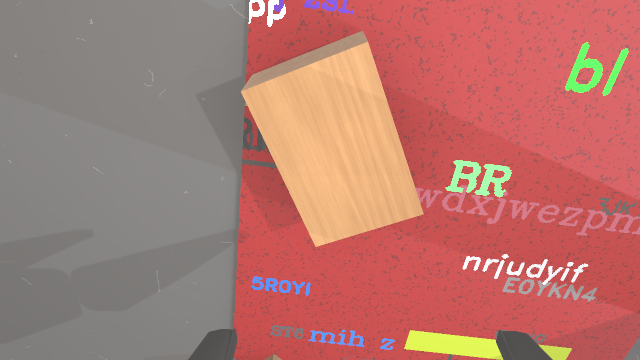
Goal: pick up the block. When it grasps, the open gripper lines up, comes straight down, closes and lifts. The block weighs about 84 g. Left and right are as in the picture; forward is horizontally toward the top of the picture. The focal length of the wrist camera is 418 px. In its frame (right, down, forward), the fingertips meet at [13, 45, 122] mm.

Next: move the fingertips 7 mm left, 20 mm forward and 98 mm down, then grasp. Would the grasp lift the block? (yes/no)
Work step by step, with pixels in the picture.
Open fingertips: [259, 143] and [418, 142]
Their height above the table: 14 mm
Way in: clear.
The fingers overlap it by 16 mm from their tips.
Width at the pads: 60 mm
Once gripped, the pads press on it about 20° from head-on.
Weight: about 84 g
Center of mass: [338, 144], 0 mm horizontally from the middle of where it's gripped
The pads can hold that.
Answer: yes
